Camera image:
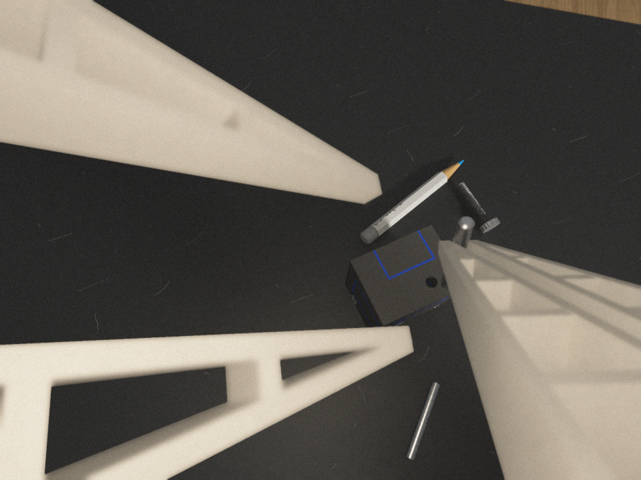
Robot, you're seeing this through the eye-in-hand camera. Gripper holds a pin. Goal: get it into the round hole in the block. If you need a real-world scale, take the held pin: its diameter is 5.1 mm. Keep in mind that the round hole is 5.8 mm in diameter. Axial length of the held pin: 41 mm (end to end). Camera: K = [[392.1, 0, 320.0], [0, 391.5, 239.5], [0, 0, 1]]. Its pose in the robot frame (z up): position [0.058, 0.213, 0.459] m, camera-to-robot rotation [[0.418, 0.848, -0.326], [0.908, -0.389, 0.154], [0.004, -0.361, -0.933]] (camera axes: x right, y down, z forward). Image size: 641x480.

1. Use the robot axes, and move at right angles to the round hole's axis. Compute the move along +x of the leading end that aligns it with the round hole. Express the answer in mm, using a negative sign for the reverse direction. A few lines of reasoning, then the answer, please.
Move right ≈ 3.4 mm, along [0.42, 0.91, 0.00]
Move down in the image ≈ -9.6 mm, along [0.91, -0.42, 0.00]
x: 3.4 × 0.42 + -9.6 × 0.91 = -7.3 mm
Final answer: -7.3
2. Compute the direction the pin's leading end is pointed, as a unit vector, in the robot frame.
[0.27, 0.00, -0.96]
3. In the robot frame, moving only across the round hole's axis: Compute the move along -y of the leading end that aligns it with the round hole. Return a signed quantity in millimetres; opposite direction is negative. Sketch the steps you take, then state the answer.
Move right ≈ 3.4 mm, along [0.42, 0.91, 0.00]
Move down in the image ≈ -9.6 mm, along [0.91, -0.42, 0.00]
y: 3.4 × 0.91 + -9.6 × -0.42 = 7.1 mm
Final answer: -7.1
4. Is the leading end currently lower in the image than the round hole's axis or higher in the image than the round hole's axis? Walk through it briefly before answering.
Leading end at [446, 284], round hole at [431, 281]
Gap along the axis ≈ 31.9 mm
Pushed straight in, it lands at [426, 301]
Its miss has a component of 19.5 px down in the image
Scale that way ≈ 2.04 px/mm
Offset = 19.5 / 2.04 = 9.6 mm
Final answer: lower
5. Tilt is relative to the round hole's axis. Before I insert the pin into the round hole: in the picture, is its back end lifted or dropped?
Lifted
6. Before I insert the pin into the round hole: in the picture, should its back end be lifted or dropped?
Dropped
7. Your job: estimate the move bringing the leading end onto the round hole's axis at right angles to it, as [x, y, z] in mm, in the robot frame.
[-7.2, 7.1, 0.0]
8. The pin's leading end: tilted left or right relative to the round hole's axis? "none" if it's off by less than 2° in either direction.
right
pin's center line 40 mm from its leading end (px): [466, 223]
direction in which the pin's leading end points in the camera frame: [0.11, 0.58, 0.81]
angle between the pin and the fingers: 50°
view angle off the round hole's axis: 22°
